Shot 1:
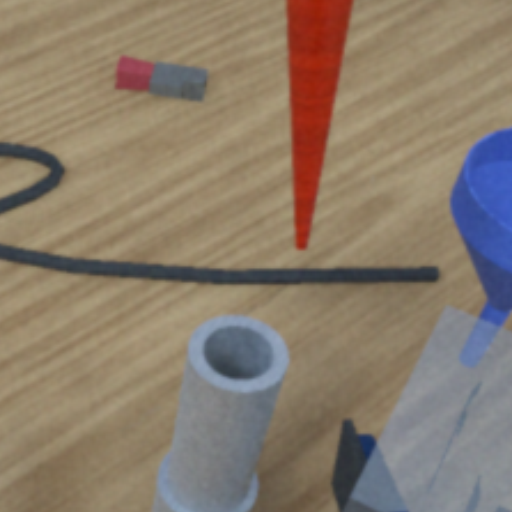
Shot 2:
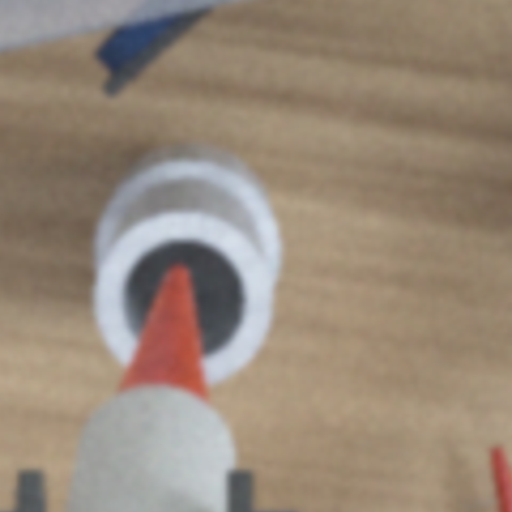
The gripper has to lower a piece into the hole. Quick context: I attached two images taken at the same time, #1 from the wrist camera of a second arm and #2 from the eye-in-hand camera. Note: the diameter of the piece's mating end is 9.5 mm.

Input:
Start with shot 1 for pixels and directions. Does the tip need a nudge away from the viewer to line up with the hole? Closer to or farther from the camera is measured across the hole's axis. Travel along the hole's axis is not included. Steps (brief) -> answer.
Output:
Tip at [301, 246], hole at [238, 352]
Gap along the axis ≈ 29.6 mm
Pushed straight in, it lands at [266, 370]
Its miss has a component of 10.4 px toward the viewer
Scale that way ≈ 4.13 px/mm
Offset = 10.4 / 4.13 = 2.5 mm
=> yes
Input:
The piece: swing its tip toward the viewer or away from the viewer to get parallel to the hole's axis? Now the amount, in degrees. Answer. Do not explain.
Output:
away, 6°
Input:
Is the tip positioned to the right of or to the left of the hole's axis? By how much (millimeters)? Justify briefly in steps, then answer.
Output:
Tip at [301, 246], hole at [238, 352]
Gap along the axis ≈ 29.6 mm
Pushed straight in, it lands at [266, 370]
Its miss has a component of 31.4 px to the right
Scale that way ≈ 5.53 px/mm
Offset = 31.4 / 5.53 = 5.7 mm
=> right, 5.7 mm
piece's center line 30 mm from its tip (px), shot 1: [316, 49]
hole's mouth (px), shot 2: [183, 300]
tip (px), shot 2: [177, 276]
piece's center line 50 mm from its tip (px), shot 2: [152, 491]
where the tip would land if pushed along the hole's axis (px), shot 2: [181, 241]
